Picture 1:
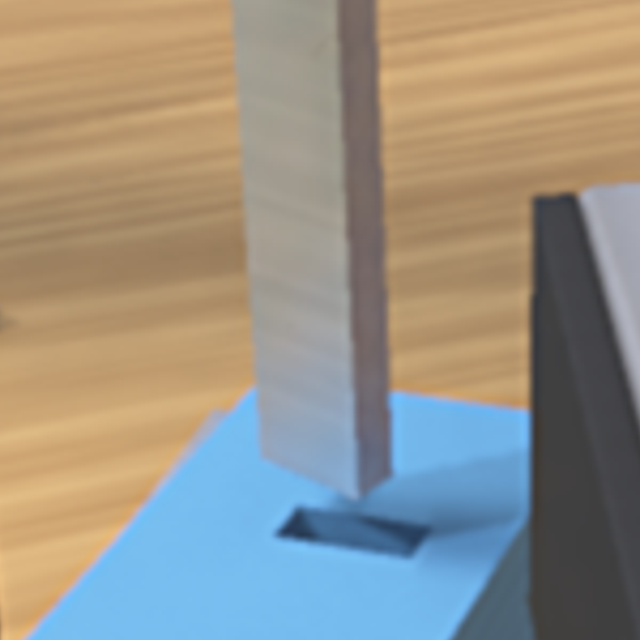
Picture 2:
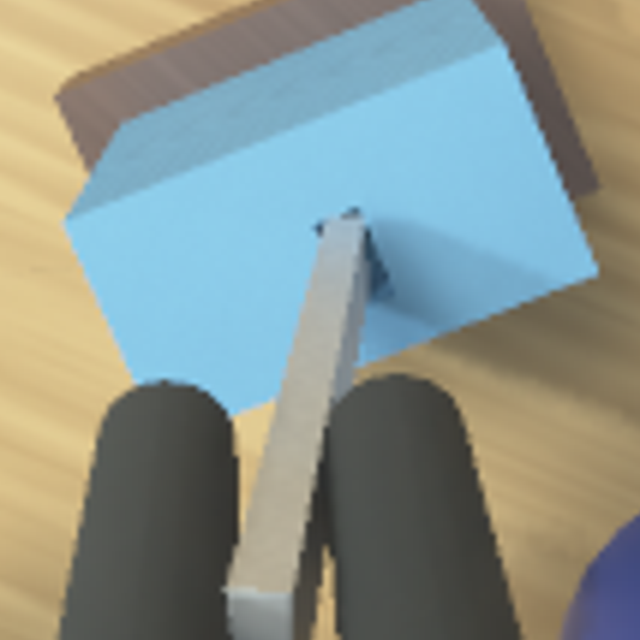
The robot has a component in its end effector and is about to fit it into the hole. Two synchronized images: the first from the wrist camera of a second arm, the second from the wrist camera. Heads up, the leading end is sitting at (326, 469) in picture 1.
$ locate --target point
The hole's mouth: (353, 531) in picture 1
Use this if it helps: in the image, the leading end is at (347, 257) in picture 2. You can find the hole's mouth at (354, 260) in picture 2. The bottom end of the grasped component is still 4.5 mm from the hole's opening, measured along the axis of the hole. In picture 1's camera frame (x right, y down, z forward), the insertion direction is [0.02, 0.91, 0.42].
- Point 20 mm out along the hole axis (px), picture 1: (350, 260)
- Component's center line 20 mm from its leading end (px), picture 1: (313, 203)
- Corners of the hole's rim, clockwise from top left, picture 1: (297, 505), (434, 526), (411, 559), (272, 537)
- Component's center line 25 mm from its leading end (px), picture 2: (328, 346)
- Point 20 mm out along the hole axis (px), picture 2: (359, 321)
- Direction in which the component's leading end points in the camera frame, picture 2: [0.12, -0.18, 0.98]
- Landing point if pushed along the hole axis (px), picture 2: (346, 244)
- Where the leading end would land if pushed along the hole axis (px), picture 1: (327, 528)
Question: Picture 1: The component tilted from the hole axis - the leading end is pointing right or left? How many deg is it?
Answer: Right, 2°
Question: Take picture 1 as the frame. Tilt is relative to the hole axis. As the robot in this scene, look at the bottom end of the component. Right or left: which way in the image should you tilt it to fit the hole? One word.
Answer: left
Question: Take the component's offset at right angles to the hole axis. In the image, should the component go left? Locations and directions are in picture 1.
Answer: No
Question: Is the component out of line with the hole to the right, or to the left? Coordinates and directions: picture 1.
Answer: left
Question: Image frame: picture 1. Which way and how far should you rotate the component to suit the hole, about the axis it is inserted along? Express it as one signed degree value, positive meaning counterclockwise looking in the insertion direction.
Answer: +21°
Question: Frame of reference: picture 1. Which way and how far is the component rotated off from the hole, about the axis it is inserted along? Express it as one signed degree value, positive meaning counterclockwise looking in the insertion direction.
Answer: -21°
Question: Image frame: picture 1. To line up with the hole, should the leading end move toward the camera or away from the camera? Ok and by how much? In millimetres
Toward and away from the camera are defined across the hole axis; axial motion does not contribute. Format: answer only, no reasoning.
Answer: Toward, 0.5 mm
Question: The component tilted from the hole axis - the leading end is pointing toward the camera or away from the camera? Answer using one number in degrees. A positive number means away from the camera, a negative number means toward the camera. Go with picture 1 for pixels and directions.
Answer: +5
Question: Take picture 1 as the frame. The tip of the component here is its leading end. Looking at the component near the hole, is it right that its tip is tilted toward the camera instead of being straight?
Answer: No
